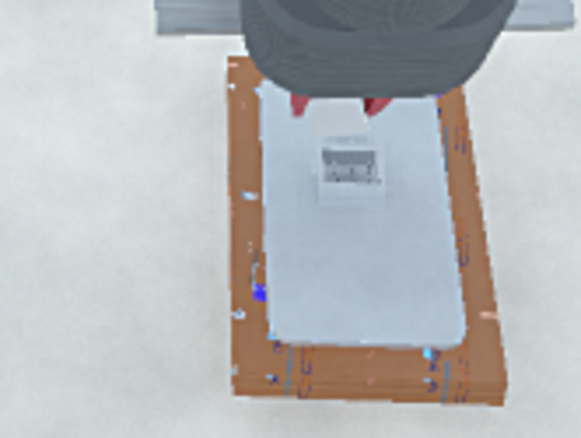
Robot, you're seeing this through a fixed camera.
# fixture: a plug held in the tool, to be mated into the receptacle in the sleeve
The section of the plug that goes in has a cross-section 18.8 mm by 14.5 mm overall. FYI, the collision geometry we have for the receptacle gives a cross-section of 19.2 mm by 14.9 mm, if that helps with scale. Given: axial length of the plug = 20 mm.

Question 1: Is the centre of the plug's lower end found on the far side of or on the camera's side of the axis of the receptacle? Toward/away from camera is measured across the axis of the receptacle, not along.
Far side
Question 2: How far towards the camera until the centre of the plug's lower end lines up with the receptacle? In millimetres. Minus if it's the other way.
2.4
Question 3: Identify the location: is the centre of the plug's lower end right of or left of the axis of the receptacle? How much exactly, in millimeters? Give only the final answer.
Left, 5.7 mm
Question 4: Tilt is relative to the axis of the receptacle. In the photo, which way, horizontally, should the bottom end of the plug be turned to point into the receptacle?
Left
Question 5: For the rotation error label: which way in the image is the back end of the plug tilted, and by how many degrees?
Left, 12°
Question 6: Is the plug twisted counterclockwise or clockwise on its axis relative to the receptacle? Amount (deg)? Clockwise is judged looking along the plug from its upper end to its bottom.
Counterclockwise, 2 deg
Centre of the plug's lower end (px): [339, 120]
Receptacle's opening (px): [350, 166]
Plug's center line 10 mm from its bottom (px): [335, 101]
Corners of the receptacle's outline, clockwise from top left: [322, 149], [376, 151], [379, 183], [324, 182]
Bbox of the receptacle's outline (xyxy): [322, 149, 379, 183]
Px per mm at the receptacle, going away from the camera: 2.2
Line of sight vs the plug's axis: 42 deg
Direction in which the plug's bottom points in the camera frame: [0.23, 0.76, 0.61]
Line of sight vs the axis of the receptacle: 41 deg
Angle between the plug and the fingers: 29 deg
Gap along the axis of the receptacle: 20.5 mm
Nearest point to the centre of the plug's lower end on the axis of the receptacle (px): [355, 127]
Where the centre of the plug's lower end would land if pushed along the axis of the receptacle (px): [335, 158]
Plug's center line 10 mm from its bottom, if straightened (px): [342, 100]
